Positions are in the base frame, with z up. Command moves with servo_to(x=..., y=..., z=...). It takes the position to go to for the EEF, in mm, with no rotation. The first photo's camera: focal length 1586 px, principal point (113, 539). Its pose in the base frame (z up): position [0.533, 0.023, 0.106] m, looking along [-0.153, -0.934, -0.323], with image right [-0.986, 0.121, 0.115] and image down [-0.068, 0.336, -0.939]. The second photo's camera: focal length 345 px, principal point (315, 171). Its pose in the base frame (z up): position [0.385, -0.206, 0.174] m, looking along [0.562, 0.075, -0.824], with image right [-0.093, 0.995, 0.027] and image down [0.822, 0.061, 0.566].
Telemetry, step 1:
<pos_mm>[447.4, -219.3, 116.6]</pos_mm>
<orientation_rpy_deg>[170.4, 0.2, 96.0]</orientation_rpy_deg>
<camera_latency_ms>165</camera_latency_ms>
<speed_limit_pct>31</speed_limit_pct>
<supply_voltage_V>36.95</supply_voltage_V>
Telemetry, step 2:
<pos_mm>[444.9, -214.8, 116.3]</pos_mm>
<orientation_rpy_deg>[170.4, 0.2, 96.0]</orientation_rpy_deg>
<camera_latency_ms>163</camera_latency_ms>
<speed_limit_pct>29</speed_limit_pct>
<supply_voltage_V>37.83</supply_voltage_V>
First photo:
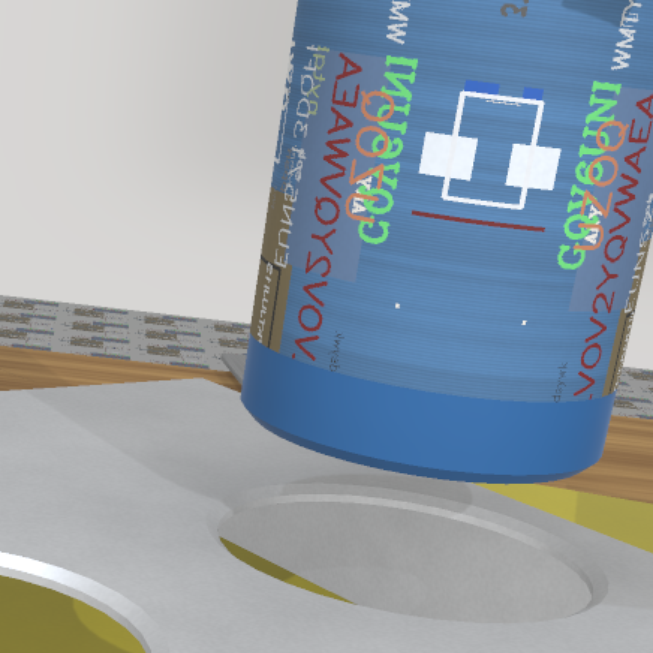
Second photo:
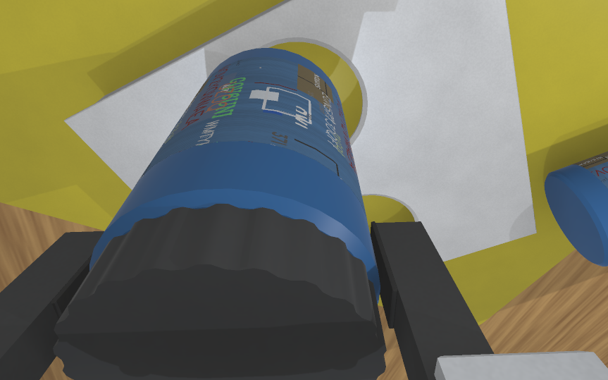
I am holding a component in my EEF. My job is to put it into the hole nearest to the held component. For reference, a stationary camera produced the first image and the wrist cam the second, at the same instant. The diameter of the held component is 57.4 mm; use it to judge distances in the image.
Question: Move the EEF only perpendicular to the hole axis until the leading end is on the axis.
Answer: servo_to(x=447.3, y=-204.3, z=116.3)
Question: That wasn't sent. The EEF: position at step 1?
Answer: [447.4, -219.3, 116.6]
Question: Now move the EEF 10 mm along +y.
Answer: servo_to(x=444.9, y=-204.8, z=116.3)
